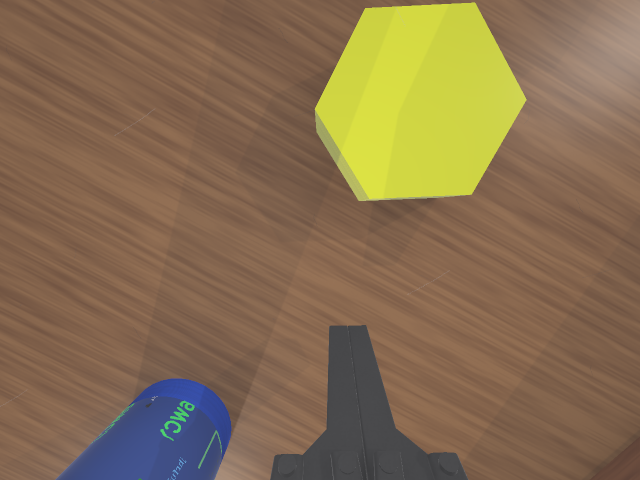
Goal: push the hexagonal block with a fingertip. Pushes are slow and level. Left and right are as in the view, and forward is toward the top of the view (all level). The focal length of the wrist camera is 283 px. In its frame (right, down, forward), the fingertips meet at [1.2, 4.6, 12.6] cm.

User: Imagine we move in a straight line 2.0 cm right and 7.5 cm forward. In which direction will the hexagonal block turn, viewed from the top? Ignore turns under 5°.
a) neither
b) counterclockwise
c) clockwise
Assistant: a
